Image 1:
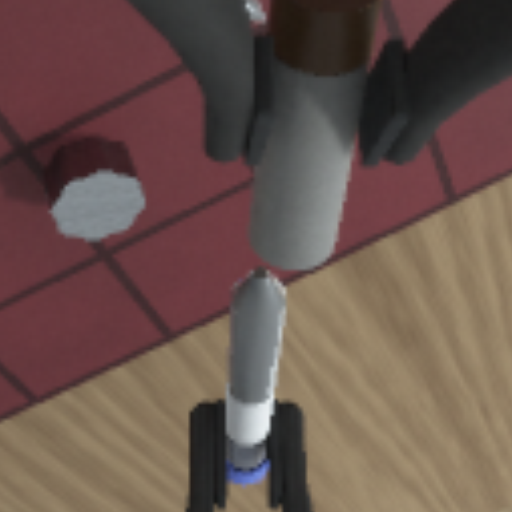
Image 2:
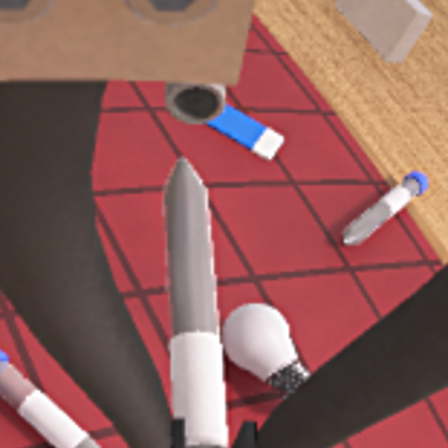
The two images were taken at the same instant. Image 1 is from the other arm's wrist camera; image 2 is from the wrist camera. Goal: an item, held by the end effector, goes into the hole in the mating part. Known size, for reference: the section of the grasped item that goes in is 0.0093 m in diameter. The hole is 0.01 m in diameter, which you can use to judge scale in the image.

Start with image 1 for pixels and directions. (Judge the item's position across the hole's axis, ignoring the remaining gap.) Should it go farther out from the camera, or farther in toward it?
Farther in toward the camera, 3.1 mm.

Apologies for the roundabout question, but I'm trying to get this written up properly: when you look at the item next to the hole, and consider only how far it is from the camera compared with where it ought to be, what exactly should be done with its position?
Move it closer to the camera

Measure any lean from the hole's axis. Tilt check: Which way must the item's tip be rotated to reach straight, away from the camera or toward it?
The tip must be rotated 6° away from the camera.

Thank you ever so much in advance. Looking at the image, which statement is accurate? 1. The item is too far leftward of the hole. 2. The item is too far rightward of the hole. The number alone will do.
1

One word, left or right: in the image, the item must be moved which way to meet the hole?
right
